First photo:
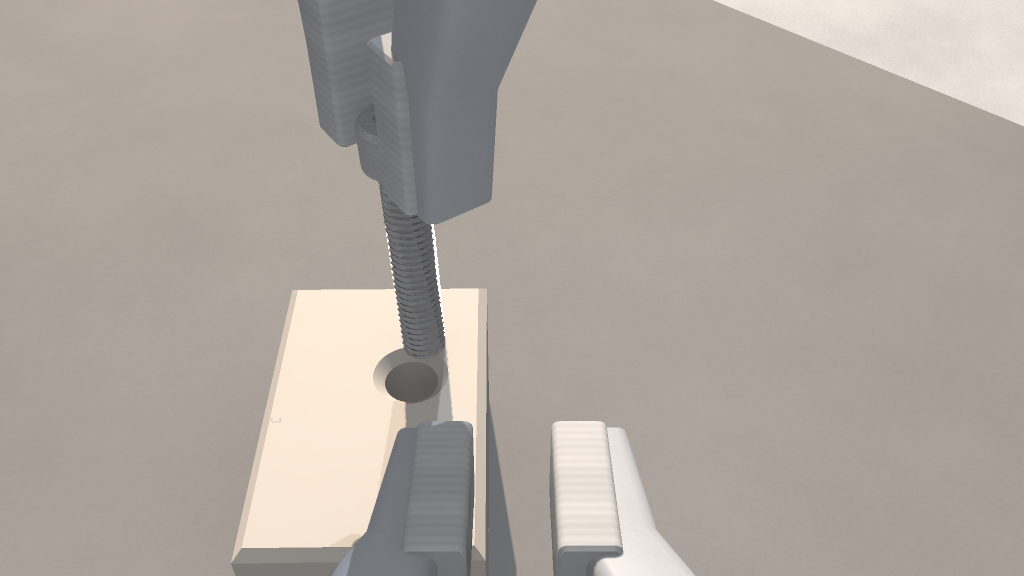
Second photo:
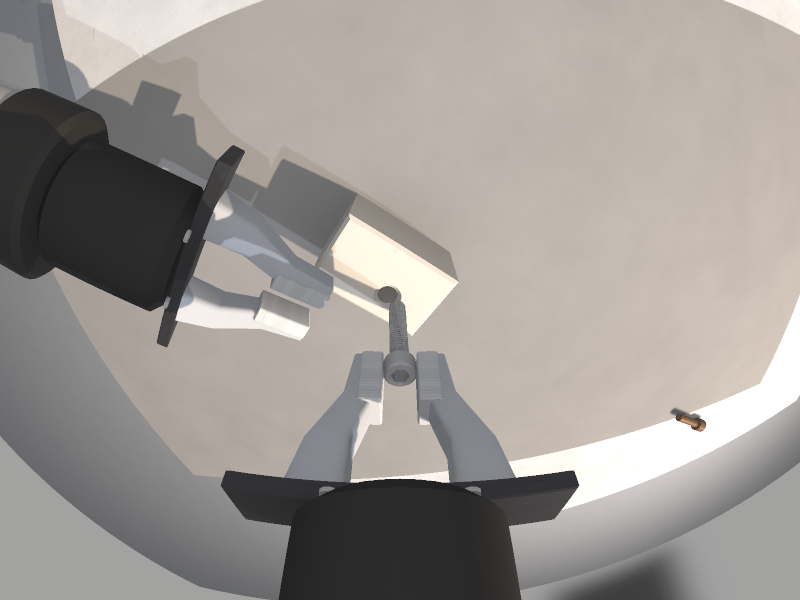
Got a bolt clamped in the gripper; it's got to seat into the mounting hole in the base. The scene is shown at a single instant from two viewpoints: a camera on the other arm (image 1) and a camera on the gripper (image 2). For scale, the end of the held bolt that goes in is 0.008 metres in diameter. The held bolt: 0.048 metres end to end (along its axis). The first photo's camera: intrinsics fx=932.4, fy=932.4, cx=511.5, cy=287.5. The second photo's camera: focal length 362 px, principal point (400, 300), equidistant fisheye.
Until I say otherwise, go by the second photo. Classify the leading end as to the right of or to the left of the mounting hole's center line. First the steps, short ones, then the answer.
Leading end at (397, 307), mounting hole at (387, 296)
Gap along the axis ≈ 0.3 mm
Pushed straight in, it lands at (397, 306)
Its miss has a component of 10.2 px to the right
Scale that way ≈ 2.11 px/mm
Offset = 10.2 / 2.11 = 4.8 mm
Final answer: Right

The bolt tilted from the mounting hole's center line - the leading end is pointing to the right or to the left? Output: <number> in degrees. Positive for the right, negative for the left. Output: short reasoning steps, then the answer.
Leading end at (397, 307)
30 mm back along its center line: (398, 346)
If it were straight, that would be at (396, 346)
The difference has a component of 2.2 px to the right
At about 2.45 px/mm, that's 2.2 / 2.45 = 0.9 mm
Its tail end leans asin(0.9 / 30) = 2° that way, so its leading end points to the left
Final answer: -2

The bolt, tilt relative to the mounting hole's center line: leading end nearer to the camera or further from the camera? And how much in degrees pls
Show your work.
Leading end at (397, 307)
30 mm back along its center line: (398, 346)
If it were straight, that would be at (396, 346)
The difference has a component of 0.9 px nearer to the camera
At about 1.9 px/mm, that's 0.9 / 1.9 = 0.5 mm
Its tail end leans asin(0.5 / 30) = 1° that way, so its leading end points further from the camera
Final answer: Further, 1°

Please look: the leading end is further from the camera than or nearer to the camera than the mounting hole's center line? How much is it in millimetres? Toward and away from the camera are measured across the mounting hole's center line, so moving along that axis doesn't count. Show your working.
The second photo: leading end at (397, 307), mounting hole at (387, 296)
The first photo: leading end at (424, 344), mounting hole at (410, 374)
Let g be the gap along the axis, d the offset away from the second photo's camera, and s the offset to the right in the second photo
s ≈ 4.9 mm
In the second photo it looks 4.7 mm out along the axis: 0.52 g + 0.86 d - 0.02 s = 4.7
In the first photo it looks 3.0 mm across the axis (right is positive): 0.92 d - 0.4 s = 3.0
Solving: g = 0.3 mm, d = 5.4 mm
Final answer: Further, 5.4 mm

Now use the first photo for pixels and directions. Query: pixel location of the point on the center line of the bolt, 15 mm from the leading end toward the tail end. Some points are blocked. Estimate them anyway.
(416, 283)

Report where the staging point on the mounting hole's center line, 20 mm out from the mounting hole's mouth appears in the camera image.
(402, 292)

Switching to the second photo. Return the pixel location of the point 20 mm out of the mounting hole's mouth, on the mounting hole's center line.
(385, 321)

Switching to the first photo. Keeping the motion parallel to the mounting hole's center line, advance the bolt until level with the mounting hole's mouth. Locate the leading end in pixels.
(424, 345)
